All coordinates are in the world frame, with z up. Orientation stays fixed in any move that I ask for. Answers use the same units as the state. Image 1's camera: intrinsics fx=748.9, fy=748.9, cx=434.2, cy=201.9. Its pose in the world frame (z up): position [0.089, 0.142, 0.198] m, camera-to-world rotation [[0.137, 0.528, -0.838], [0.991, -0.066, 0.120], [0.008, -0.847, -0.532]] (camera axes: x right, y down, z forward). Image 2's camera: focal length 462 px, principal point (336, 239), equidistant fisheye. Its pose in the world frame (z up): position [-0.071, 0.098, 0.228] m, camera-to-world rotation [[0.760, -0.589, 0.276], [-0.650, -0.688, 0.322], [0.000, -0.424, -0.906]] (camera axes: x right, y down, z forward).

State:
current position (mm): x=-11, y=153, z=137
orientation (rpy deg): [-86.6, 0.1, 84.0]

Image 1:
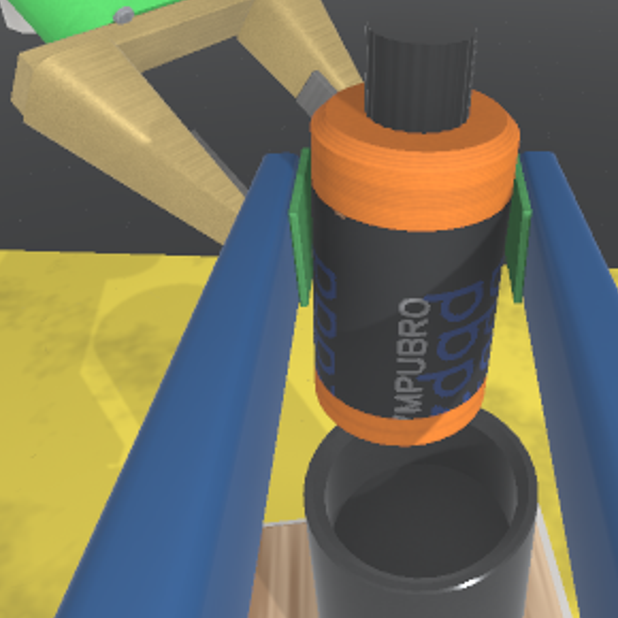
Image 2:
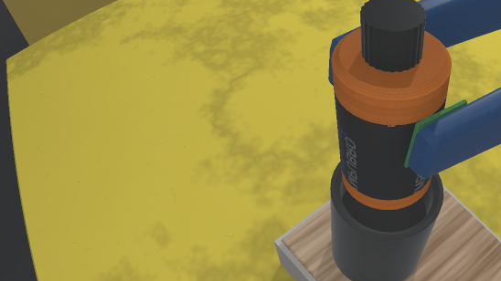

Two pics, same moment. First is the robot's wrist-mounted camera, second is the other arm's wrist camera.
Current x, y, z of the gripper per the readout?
x=-11, y=153, z=137

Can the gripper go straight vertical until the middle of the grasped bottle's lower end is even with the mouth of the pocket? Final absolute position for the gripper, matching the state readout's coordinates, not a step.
x=-11, y=153, z=119
